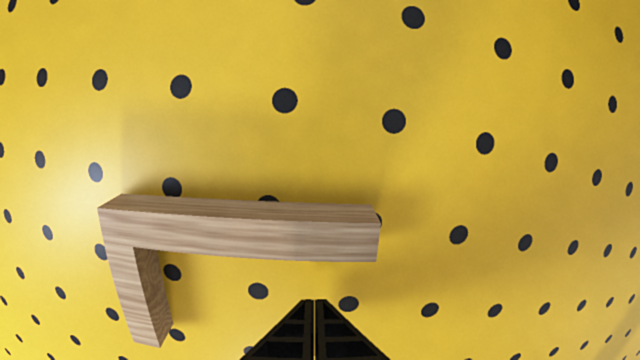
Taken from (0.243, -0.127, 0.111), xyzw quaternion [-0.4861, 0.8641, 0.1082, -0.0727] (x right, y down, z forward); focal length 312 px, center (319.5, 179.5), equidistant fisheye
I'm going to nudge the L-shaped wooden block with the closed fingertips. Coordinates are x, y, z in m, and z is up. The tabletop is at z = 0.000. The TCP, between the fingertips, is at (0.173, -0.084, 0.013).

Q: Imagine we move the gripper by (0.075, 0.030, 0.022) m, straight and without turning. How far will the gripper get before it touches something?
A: All the way

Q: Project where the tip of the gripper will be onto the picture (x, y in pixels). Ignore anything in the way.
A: (106, 222)

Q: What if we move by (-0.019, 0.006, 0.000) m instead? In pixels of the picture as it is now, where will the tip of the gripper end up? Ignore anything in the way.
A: (325, 348)
